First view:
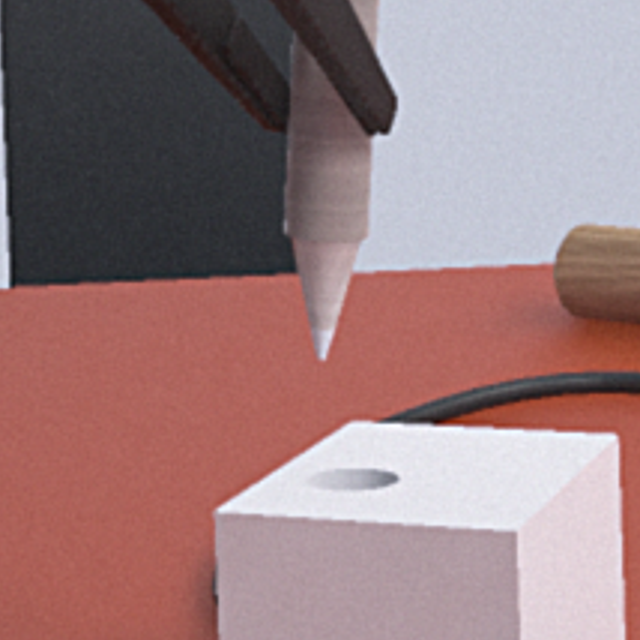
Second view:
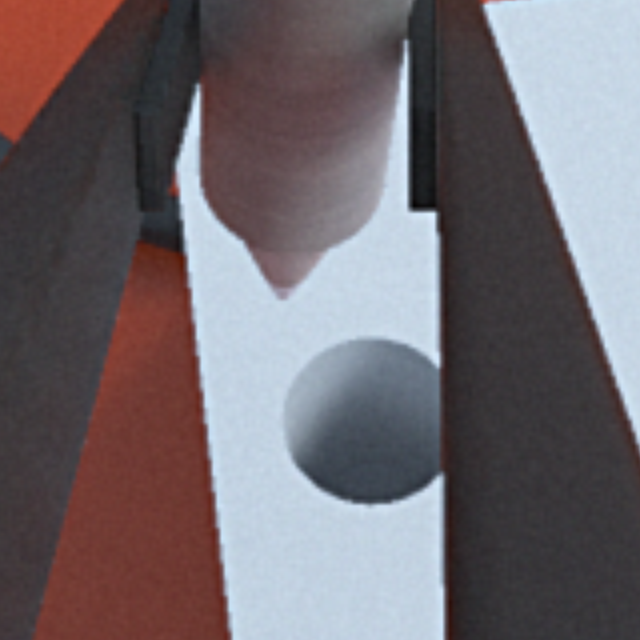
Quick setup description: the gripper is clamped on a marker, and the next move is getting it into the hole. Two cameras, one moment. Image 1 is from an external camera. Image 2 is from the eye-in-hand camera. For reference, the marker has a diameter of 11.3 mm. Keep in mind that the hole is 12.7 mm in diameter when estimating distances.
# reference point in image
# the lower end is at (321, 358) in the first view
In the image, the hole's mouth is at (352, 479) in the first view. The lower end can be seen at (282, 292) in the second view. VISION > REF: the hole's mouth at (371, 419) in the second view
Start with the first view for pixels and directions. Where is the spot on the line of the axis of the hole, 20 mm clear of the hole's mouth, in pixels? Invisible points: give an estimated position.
(347, 329)
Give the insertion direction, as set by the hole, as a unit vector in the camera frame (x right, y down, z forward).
[0.04, 1.00, 0.03]
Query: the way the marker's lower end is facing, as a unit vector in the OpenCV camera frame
[-0.04, 1.00, 0.08]
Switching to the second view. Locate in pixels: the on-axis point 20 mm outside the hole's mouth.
(363, 297)
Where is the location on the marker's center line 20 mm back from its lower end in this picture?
(294, 145)
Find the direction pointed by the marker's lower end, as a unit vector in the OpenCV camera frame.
[-0.01, 0.55, 0.84]
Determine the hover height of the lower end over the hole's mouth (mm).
15
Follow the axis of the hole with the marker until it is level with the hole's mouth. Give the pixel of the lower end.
(294, 385)
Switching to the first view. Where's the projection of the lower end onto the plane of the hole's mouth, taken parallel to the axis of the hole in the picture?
(325, 471)
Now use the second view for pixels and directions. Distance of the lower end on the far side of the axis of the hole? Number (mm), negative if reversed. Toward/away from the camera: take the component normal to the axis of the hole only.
3
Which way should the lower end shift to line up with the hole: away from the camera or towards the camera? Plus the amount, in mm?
3 mm towards
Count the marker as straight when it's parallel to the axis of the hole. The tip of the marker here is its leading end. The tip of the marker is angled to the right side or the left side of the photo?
It is angled to the left side.
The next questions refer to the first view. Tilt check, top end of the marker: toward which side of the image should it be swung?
Left
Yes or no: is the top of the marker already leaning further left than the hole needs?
no
